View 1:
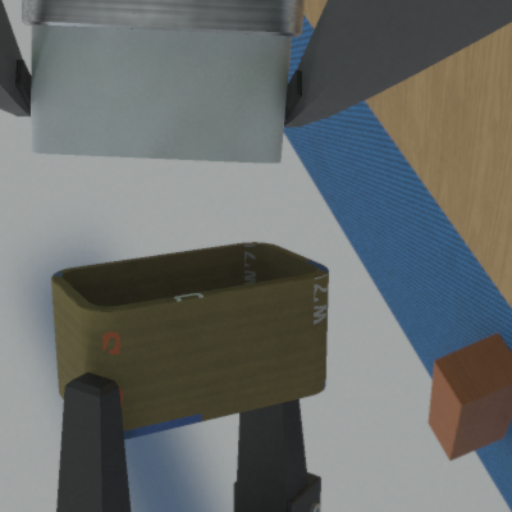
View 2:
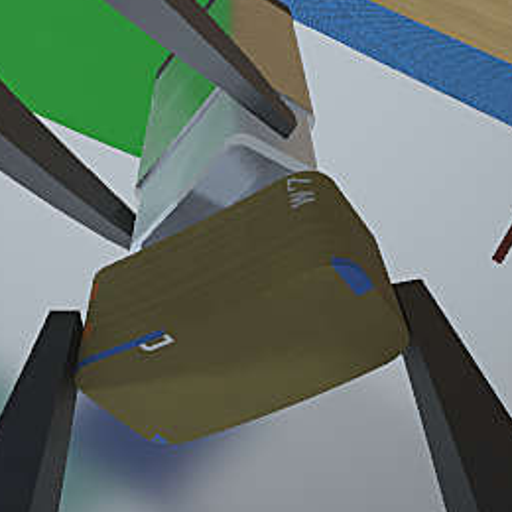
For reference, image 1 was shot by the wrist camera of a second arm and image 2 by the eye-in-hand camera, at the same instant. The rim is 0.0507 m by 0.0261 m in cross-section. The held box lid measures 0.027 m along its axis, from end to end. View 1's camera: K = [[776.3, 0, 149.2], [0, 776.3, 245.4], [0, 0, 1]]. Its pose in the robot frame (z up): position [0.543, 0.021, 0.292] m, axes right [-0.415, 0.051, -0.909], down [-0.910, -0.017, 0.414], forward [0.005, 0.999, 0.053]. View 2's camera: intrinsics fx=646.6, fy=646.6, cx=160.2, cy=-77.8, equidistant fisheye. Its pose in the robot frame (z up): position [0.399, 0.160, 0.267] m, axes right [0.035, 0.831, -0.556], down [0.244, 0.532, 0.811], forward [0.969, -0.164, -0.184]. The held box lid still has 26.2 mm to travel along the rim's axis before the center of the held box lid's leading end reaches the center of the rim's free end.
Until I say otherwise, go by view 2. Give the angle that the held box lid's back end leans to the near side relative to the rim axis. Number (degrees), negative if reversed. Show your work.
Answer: If it were straight, the held box lid would be seen about 47° from end-on
It's seen about 44° from end-on
Its back end leans 47 - 44 = 3° to the near side, so its leading end points to the far side
Answer: 3
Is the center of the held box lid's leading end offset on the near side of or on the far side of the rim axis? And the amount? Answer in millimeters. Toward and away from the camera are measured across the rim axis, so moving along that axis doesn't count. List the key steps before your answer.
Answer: View 2: leading end at [234, 271], rim at [220, 218]
View 1: leading end at [189, 271], rim at [155, 149]
Let g be the gap along the axis, d the offset away from view 2's camera, and s the offset to the right in view 2
s ≈ 3.2 mm
In view 2 it looks 11.6 mm out along the axis: 0.68 g + 0.74 d - 0.01 s = 11.6
In view 1 it looks 26.2 mm out along the axis: 0.99 g - 0.07 d - 0.11 s = 26.2
Solving: g = 26.2 mm, d = -8.4 mm
Answer: 8.4 mm to the near side
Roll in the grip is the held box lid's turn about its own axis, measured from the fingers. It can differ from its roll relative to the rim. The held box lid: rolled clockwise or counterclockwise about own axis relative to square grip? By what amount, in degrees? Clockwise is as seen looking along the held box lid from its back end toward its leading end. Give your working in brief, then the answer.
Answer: Across its leading end, its midline runs from [124, 319] to [354, 209]
Square in the fingers, that would run from [99, 278] to [367, 255]
So it's rolled about 29° counterclockwise
Answer: 29° counterclockwise
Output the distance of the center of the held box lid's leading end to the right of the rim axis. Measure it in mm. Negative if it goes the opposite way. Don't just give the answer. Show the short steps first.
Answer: Leading end at [234, 271], rim at [220, 218]
Gap along the axis ≈ 26.2 mm
Pushed straight on, it lands at [233, 194]
Its miss has a component of 12.9 px right
Scale that way ≈ 4.08 px/mm
Offset = 12.9 / 4.08 = 3.2 mm
Answer: 3.2
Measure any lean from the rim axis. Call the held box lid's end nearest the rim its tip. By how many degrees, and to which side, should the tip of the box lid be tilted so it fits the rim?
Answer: 3° to the right
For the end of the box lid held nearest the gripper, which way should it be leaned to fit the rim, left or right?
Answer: left
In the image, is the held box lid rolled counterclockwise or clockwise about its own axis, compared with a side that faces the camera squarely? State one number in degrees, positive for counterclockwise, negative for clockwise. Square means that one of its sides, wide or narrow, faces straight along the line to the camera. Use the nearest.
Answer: 29
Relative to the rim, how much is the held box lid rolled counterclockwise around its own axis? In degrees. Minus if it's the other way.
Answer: -23
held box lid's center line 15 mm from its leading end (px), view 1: [190, 335]
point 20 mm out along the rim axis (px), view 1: [151, 240]
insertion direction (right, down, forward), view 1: [0.04, -0.97, -0.25]
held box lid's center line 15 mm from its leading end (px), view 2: [237, 322]
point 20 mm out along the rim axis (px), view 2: [219, 276]
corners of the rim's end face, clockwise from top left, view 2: [237, 127], [325, 175], [206, 291], [124, 252]
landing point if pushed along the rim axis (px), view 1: [196, 153]
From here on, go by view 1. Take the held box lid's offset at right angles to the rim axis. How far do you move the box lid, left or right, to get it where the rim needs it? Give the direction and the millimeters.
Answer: 8.6 mm left
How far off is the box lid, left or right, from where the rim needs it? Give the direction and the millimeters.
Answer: 8.6 mm right
